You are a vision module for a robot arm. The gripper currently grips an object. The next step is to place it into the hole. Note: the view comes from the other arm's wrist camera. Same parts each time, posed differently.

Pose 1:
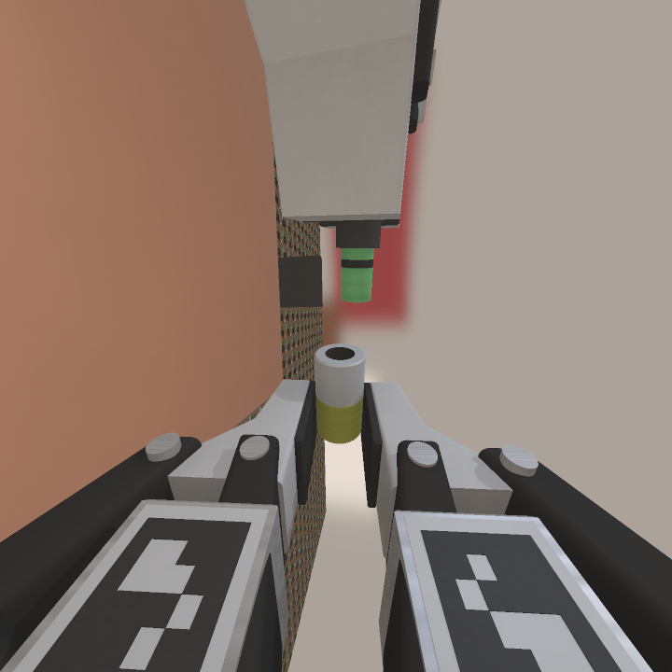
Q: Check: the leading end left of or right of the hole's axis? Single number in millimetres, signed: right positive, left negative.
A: +3.5
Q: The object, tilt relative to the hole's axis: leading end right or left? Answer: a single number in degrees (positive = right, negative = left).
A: 0
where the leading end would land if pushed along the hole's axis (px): (353, 357)

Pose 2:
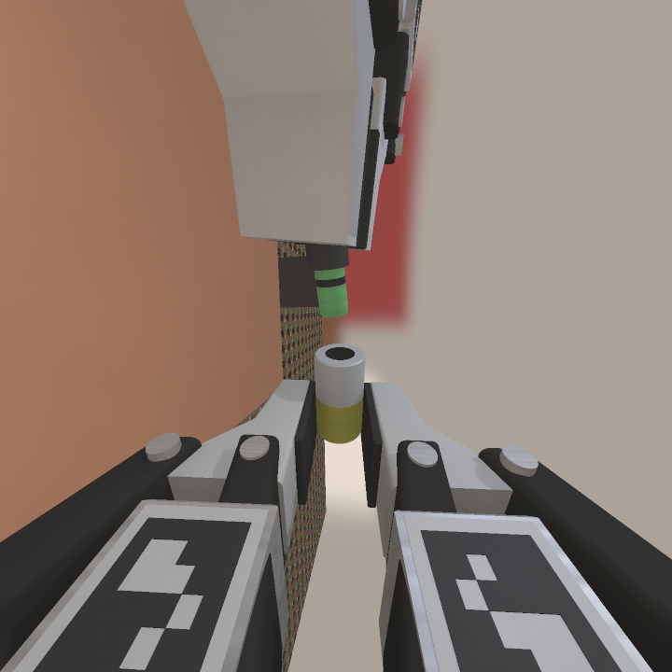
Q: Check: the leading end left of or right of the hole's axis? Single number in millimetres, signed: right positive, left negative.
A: -1.5
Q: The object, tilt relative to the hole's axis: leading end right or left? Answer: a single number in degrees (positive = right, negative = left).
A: +7
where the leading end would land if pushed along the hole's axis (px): (334, 352)

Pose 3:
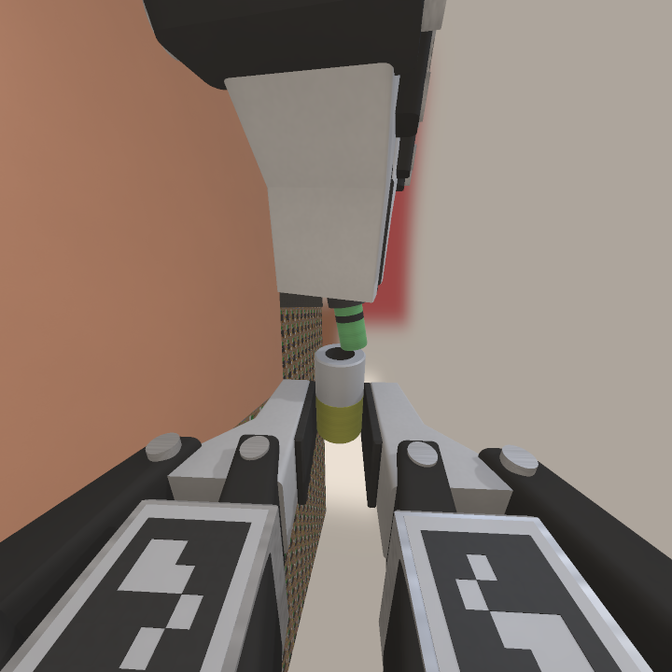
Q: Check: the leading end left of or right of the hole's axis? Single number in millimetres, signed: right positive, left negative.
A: +3.5
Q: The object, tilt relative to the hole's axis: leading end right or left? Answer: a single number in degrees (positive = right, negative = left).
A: +10
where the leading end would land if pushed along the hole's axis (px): (353, 354)

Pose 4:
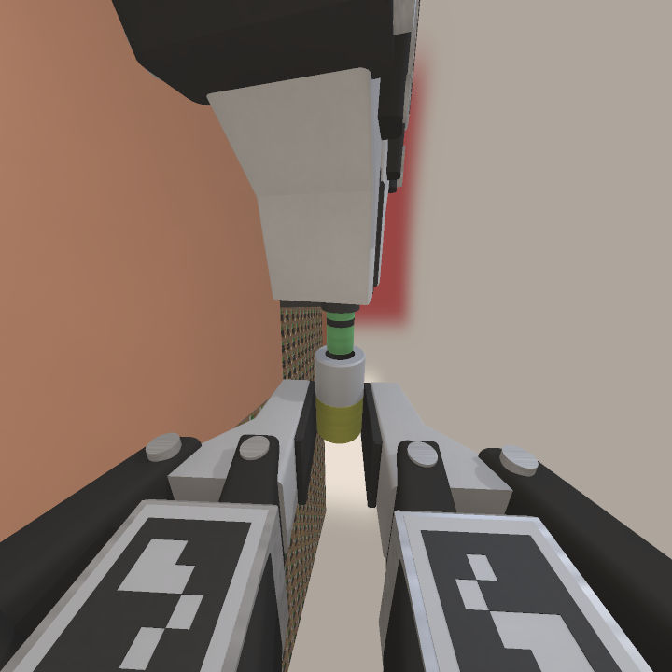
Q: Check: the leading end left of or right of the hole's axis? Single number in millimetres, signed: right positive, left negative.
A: 0.0
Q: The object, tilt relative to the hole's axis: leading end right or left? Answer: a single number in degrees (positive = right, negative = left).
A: 0
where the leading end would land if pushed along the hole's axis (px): (340, 353)
